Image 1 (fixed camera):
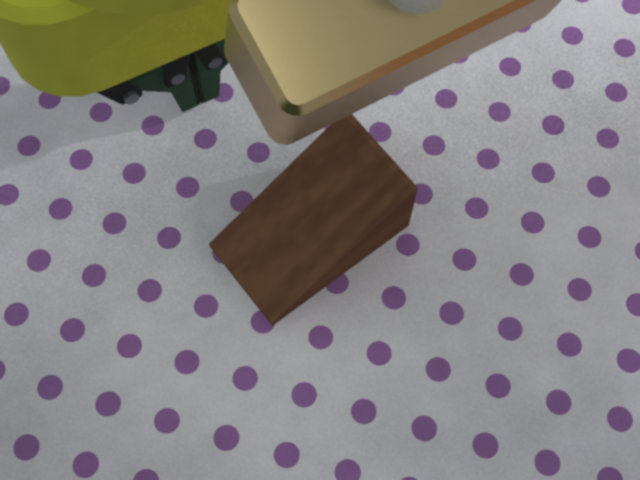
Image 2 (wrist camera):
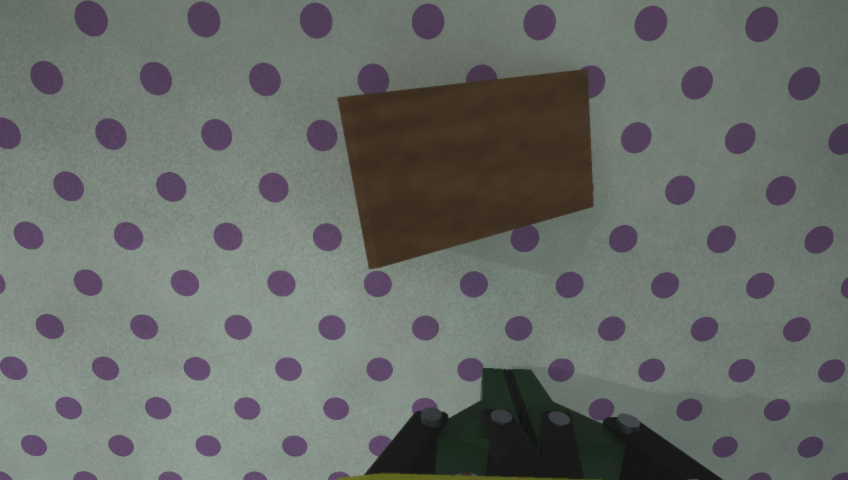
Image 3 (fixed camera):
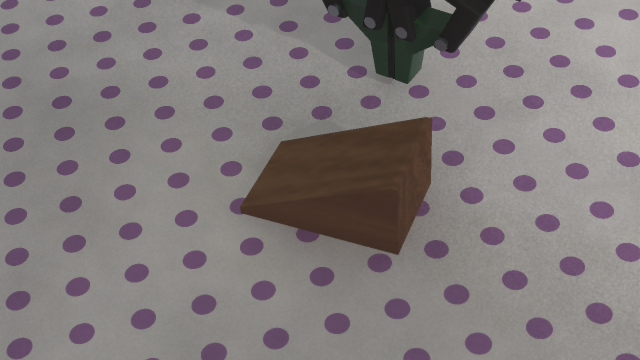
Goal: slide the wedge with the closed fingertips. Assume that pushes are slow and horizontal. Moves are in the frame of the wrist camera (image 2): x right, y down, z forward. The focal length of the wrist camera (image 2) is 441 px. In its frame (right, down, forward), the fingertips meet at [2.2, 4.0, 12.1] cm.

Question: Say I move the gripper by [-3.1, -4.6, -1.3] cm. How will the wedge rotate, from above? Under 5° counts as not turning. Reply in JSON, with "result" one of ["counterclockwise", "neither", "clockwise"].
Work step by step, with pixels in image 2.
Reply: The push goes from [505, 385] to [389, 213].
In image 2, it goes mostly up.
The center of mass is at [451, 163].
The push's line passes left of the center of mass.
Pushing up, left of the center of mass, turns it clockwise.
Answer: {"result": "clockwise"}
